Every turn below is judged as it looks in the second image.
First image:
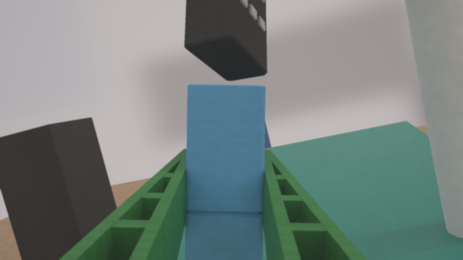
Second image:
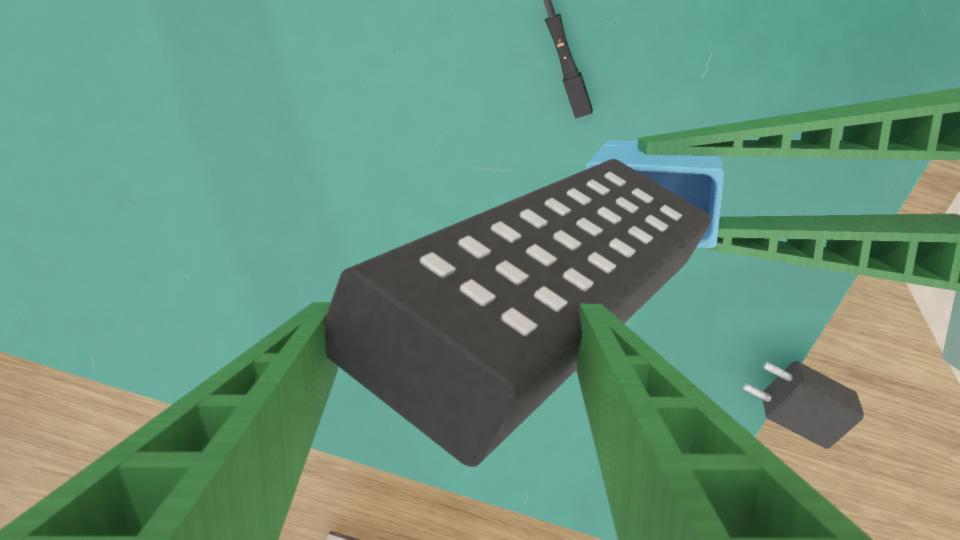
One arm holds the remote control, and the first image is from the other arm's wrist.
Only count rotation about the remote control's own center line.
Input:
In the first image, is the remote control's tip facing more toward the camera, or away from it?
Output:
toward

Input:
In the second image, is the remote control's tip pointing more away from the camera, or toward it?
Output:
away

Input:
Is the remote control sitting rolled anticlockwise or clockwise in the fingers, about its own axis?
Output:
clockwise
